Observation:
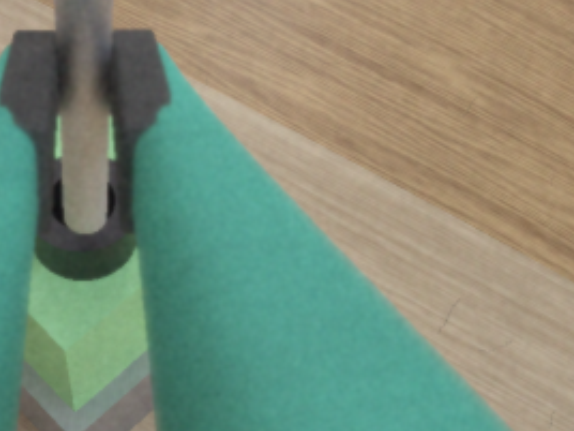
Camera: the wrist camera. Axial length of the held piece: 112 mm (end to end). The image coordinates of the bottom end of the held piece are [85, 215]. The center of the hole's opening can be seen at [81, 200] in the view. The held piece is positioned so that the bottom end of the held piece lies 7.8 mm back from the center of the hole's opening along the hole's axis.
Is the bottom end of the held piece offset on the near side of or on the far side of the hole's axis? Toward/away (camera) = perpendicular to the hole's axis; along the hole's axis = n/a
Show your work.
Leading end at [85, 215], hole at [81, 200]
Gap along the axis ≈ 7.8 mm
Pushed straight in, it lands at [86, 235]
Its miss has a component of 35.9 px to the near side
Scale that way ≈ 4.29 px/mm
Offset = 35.9 / 4.29 = 8.4 mm
=> Near side

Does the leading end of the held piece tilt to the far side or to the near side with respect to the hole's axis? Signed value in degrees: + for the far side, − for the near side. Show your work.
If it were straight, the held piece would be seen about 31° from end-on
It's seen about 32° from end-on
Its upper end leans 32 - 31 = 1° to the far side, so its leading end points to the near side
=> -1

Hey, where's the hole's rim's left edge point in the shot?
[48, 202]

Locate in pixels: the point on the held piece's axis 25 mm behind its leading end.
[84, 134]

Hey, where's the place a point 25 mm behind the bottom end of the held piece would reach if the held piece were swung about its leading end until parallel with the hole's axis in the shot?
[80, 137]

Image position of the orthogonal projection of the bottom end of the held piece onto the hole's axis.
[80, 179]
